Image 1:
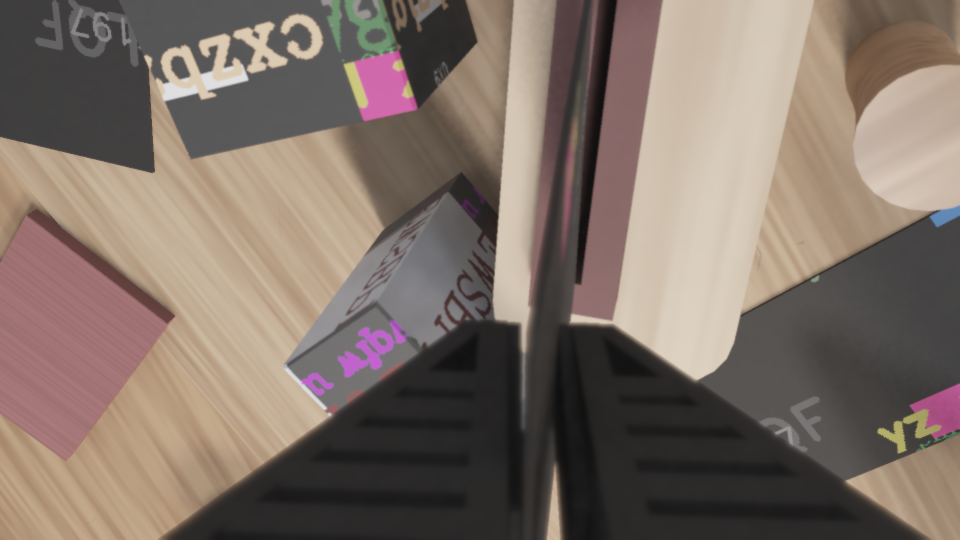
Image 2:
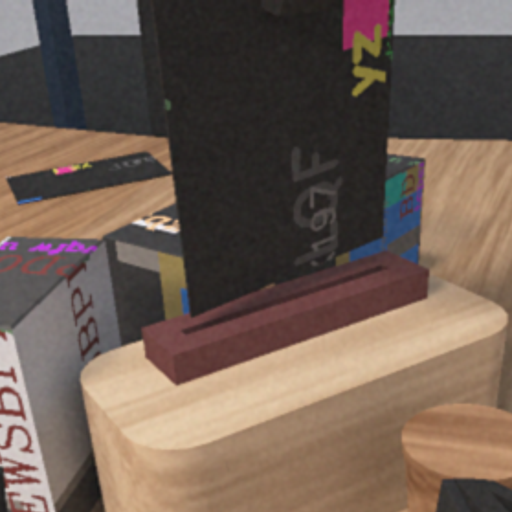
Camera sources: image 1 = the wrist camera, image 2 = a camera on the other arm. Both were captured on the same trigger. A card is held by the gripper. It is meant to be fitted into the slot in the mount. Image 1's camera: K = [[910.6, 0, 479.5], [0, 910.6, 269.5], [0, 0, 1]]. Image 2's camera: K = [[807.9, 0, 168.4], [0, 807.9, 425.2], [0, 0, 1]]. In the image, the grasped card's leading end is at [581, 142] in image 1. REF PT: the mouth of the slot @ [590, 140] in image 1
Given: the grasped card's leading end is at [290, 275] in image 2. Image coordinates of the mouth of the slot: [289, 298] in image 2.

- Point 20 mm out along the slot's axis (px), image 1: [573, 188]
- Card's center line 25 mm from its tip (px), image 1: [571, 220]
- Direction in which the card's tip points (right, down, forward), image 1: [0.15, -0.55, 0.82]
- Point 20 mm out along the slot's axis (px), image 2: [287, 214]
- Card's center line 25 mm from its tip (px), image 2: [287, 172]
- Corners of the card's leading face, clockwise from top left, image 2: [195, 314], [375, 238], [378, 239], [197, 316]
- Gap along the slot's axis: 4.9 mm
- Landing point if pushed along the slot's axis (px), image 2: [291, 295]
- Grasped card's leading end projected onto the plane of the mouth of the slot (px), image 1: [585, 132]
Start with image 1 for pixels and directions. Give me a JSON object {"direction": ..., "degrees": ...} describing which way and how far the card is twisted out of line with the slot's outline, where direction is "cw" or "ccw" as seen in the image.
{"direction": "ccw", "degrees": 2.6}
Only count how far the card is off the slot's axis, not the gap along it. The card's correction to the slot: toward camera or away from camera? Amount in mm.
Away from camera, 1.0 mm.
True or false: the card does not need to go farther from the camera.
False
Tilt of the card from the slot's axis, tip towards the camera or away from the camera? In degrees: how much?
2.5° towards
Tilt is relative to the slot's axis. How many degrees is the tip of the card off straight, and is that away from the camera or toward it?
2.5°, toward the camera
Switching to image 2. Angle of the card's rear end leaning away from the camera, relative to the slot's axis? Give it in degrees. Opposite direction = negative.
-6.6
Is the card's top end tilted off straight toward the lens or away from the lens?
Toward the lens, 6.6 degrees.
